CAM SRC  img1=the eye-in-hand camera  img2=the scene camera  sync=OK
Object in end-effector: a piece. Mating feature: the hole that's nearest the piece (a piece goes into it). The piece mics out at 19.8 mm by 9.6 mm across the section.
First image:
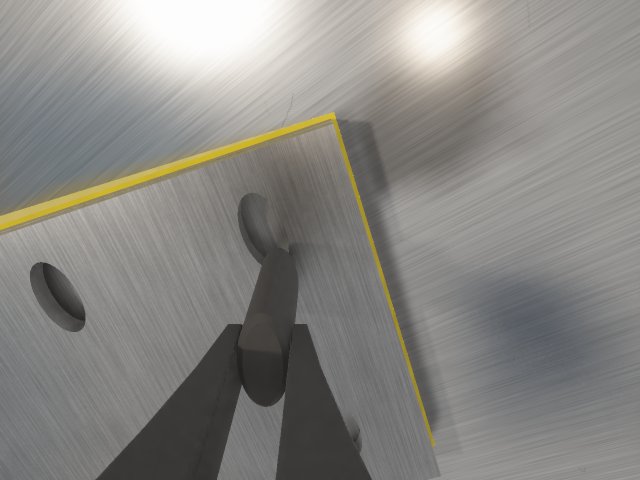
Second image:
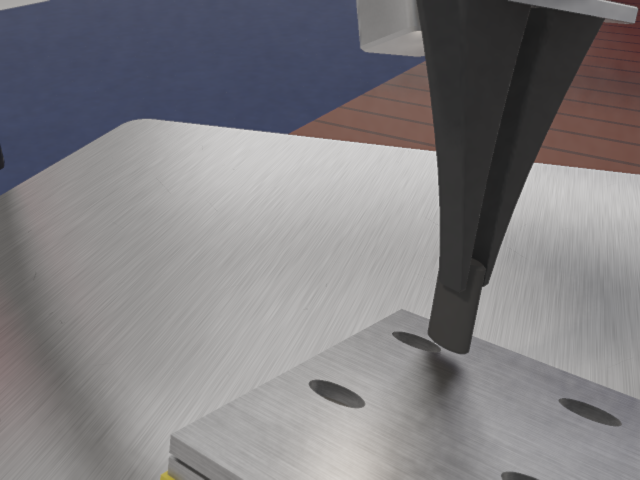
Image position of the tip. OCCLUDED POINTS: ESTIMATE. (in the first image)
(279, 282)
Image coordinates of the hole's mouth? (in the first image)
(263, 232)
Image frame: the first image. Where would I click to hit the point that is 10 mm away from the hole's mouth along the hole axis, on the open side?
(259, 246)
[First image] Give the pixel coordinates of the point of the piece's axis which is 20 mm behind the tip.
(271, 323)
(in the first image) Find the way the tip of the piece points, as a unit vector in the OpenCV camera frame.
[0.00, -0.33, 0.94]
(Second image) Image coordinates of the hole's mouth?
(416, 341)
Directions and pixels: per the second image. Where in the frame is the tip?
(447, 344)
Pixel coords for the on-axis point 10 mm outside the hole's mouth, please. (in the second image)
(420, 318)
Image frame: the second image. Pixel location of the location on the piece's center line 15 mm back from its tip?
(454, 308)
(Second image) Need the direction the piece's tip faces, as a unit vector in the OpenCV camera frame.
[-0.11, 0.94, 0.31]
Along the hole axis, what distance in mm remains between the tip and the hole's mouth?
3.8 mm
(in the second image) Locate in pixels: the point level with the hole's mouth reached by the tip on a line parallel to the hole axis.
(445, 353)
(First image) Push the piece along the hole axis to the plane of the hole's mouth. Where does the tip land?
(280, 276)
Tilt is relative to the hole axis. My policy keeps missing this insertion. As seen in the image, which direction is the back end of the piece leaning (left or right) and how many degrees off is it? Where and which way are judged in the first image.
Left, 2 degrees
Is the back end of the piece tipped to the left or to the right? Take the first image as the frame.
left
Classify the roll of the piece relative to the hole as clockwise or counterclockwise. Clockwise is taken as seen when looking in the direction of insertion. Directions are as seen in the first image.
Clockwise
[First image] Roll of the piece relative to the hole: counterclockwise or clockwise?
Clockwise
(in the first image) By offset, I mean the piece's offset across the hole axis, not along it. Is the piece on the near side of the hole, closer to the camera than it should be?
No
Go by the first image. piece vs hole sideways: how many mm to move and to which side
6.3 mm, left
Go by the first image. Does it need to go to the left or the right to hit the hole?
left
